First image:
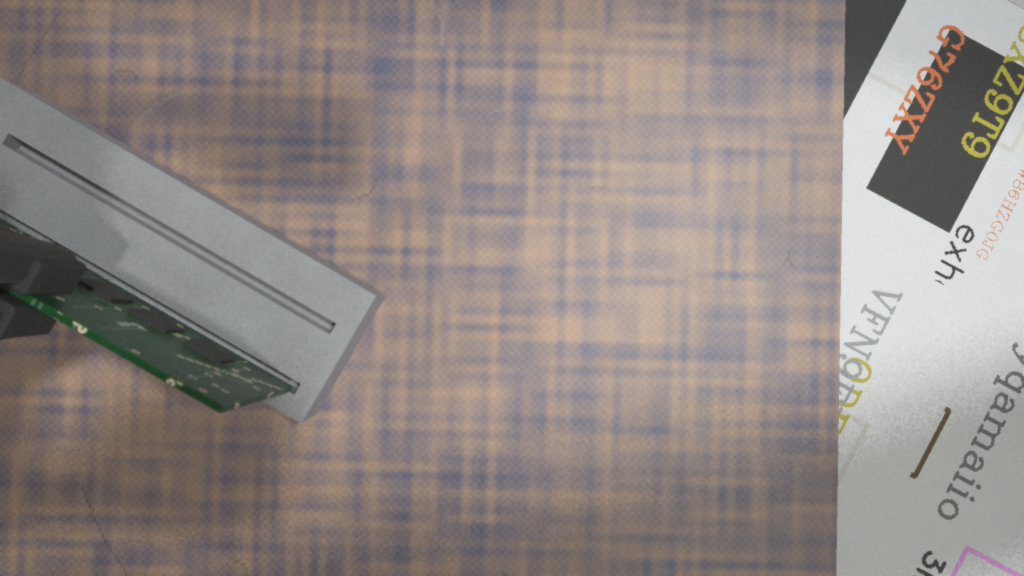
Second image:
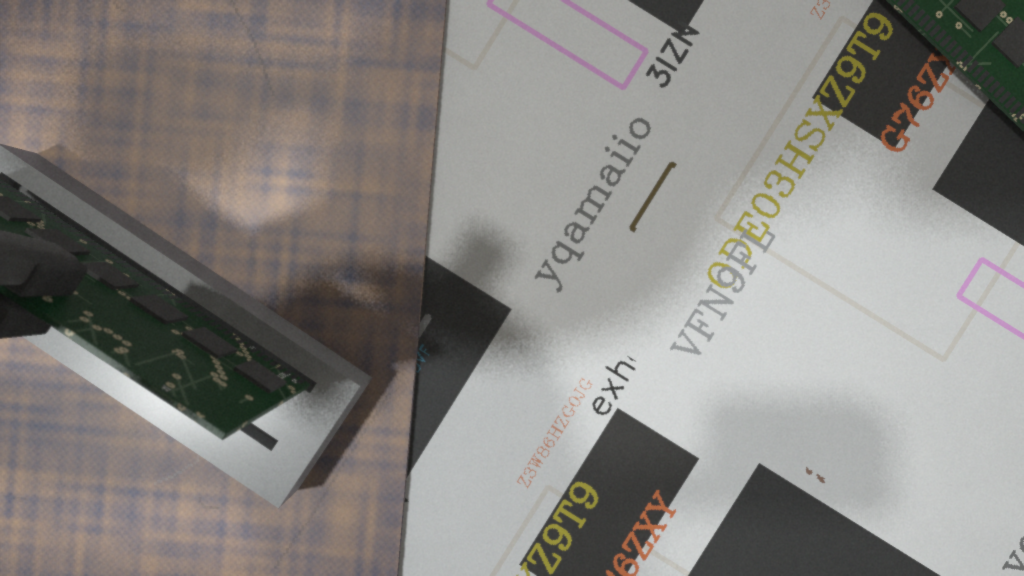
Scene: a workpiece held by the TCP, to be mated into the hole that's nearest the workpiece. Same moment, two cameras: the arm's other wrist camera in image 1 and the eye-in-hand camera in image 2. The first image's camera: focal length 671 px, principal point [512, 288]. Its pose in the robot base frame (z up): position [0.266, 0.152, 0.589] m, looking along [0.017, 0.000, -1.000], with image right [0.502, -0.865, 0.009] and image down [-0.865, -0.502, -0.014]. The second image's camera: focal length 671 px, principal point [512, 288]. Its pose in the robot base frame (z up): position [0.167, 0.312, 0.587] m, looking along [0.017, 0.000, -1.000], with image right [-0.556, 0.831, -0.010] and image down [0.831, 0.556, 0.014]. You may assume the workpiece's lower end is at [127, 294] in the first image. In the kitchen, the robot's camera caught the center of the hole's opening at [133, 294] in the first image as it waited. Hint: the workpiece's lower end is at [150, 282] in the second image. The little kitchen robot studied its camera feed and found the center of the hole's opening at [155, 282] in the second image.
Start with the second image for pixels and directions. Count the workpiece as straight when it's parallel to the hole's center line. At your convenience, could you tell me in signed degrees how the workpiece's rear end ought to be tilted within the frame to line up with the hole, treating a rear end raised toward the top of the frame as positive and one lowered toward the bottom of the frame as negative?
+3°
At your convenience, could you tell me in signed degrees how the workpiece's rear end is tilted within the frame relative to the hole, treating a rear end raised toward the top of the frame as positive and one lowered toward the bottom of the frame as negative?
-3°
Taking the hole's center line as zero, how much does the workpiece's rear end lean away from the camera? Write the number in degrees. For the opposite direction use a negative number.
+2
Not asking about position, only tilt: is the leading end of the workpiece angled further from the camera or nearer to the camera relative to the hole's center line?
nearer
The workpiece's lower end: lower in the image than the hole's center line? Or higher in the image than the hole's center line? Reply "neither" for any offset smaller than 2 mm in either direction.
neither
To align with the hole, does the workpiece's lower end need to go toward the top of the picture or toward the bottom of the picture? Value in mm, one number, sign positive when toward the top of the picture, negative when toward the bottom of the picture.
-0.2
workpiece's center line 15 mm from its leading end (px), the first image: [93, 291]
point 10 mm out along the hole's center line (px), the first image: [110, 293]
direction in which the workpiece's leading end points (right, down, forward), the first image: [-0.04, 0.06, 1.00]
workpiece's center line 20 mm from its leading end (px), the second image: [99, 286]
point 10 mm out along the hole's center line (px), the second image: [133, 282]
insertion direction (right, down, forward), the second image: [0.01, -0.01, 1.00]
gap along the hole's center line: 2.4 mm
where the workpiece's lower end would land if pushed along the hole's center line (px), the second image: [156, 281]
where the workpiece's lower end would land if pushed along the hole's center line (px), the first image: [133, 294]
